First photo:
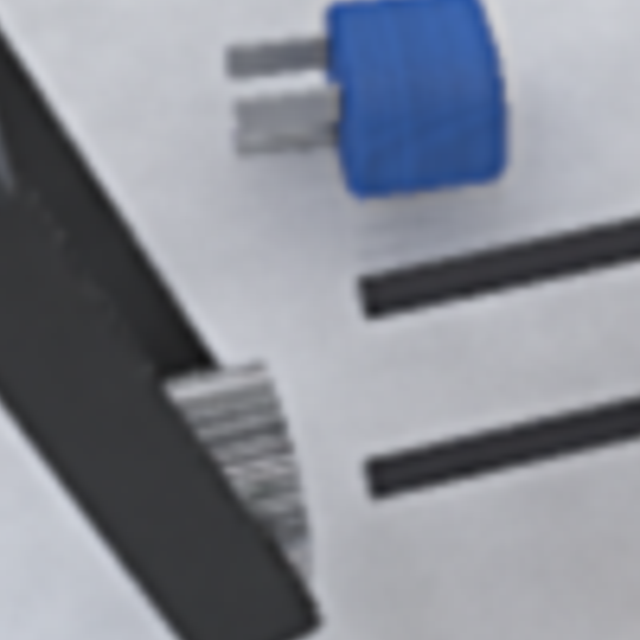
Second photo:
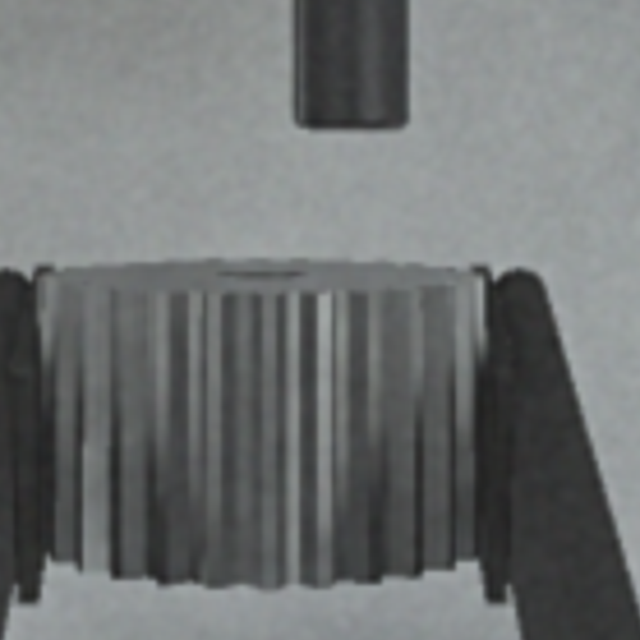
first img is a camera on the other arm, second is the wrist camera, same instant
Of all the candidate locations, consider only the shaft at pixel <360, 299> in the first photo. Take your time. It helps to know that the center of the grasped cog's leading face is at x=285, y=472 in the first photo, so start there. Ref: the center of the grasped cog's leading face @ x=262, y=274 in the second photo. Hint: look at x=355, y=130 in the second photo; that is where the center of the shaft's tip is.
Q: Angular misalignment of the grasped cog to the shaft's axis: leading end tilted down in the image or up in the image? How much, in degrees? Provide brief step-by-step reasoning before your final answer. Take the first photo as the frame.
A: Leading end at x=285, y=472
10 mm back along its center line: x=199, y=492
If it were straight, that would be at x=198, y=491
The difference has a component of 0.8 px down in the image
At about 9.05 px/mm, that's 0.8 / 9.05 = 0.1 mm
Its rear end leans asin(0.1 / 10) = 1° that way, so its leading end points up in the image
So: 1° up

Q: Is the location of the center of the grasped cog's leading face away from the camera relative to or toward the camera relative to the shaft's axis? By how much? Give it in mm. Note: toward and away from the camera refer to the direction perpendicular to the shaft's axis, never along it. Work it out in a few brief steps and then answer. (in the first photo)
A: The first photo: leading end at x=285, y=472, shaft at x=360, y=299
The second photo: leading end at x=262, y=274, shaft at x=355, y=130
Let g be the gap along the axis, d the offset away from the first photo's camera, and s the offset downward in the first photo
s ≈ 16.4 mm
In the first photo it looks 12.3 mm out along the axis: 0.98 g + 0.17 d = 12.3
In the second photo it looks -5.4 mm across the axis (right is positive): -0.71 d + 0.71 s = -5.4
Solving: g = 8.4 mm, d = 24.0 mm
So: 24.0 mm away
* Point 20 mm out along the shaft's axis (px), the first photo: x=176, y=339
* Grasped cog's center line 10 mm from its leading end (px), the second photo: x=262, y=451
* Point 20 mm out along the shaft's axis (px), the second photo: x=357, y=582
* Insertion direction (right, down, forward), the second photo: [0.00, -0.99, 0.11]
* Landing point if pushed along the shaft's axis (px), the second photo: x=262, y=128
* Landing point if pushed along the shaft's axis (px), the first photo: x=356, y=455
